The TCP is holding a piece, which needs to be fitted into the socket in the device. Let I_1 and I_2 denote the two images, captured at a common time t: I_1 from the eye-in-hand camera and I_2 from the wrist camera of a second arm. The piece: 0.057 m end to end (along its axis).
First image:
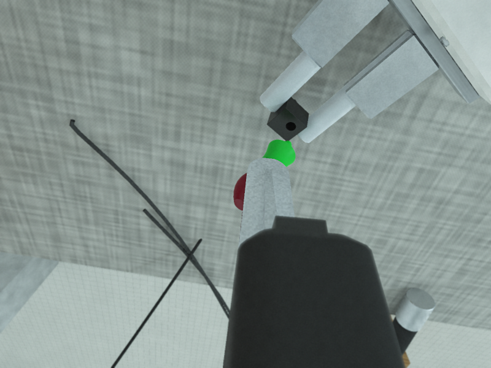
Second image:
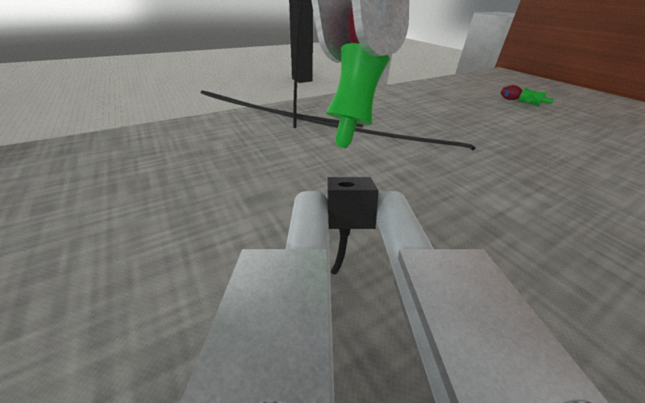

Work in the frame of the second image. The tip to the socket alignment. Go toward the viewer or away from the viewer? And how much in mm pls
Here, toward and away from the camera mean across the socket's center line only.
toward, 1 mm
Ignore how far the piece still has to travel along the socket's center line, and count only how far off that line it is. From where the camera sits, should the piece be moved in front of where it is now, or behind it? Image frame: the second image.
in front
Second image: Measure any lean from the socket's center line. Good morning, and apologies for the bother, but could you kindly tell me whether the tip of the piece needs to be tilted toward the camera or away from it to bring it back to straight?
Away
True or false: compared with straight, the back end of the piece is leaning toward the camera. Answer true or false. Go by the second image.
false
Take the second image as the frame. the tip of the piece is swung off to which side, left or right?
left
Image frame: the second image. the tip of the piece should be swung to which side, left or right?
right
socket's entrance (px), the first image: (290, 126)
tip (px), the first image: (288, 143)
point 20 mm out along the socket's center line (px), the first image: (286, 145)
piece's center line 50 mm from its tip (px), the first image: (247, 196)
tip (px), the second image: (341, 147)
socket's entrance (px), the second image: (346, 184)
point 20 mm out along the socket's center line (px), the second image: (347, 132)
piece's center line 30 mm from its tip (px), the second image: (362, 64)
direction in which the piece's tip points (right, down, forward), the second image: [-0.24, 0.95, 0.20]
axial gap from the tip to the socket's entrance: 14 mm
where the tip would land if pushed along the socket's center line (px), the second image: (340, 183)
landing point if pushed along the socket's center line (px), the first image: (291, 129)
